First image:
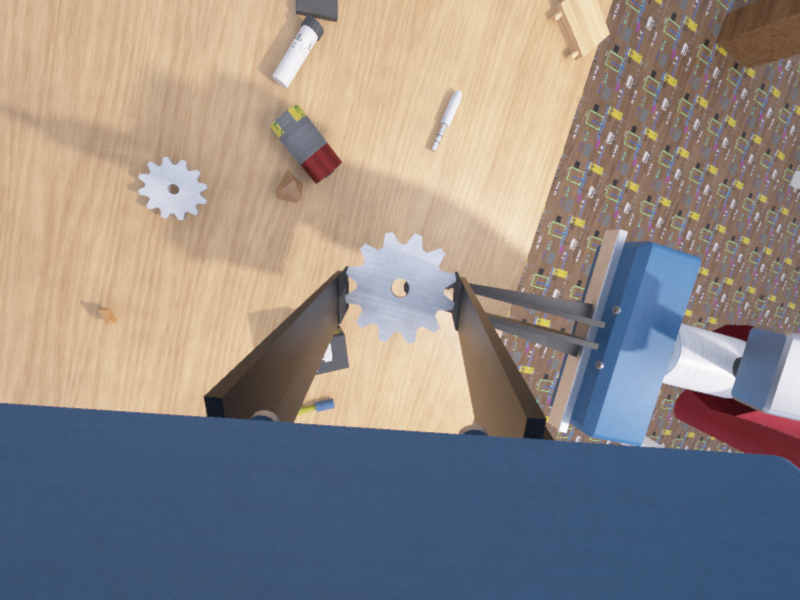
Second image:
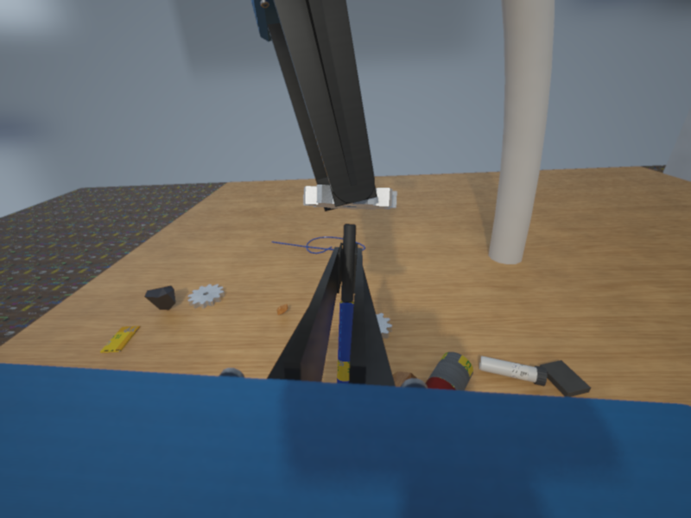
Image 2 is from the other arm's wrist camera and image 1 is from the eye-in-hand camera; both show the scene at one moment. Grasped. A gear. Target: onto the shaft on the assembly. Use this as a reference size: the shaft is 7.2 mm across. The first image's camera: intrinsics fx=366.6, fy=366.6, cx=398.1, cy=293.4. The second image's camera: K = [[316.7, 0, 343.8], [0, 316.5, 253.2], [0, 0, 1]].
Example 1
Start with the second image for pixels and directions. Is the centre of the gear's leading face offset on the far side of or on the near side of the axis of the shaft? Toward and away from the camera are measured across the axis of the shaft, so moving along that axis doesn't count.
far side
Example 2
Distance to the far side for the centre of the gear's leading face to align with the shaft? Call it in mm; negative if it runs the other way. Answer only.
-4.4
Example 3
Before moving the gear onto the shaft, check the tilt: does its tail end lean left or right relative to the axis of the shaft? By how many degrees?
0 degrees
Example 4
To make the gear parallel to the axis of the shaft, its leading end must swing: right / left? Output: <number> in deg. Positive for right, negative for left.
0
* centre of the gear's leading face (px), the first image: (400, 287)
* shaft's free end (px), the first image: (410, 287)
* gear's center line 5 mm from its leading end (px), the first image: (400, 288)
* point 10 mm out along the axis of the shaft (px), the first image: (410, 288)
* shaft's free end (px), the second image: (350, 223)
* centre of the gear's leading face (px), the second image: (349, 206)
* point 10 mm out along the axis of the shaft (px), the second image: (350, 205)
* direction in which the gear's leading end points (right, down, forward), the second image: [-0.04, 1.00, 0.08]
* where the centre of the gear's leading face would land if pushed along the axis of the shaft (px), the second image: (348, 223)
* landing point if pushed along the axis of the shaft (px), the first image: (401, 286)
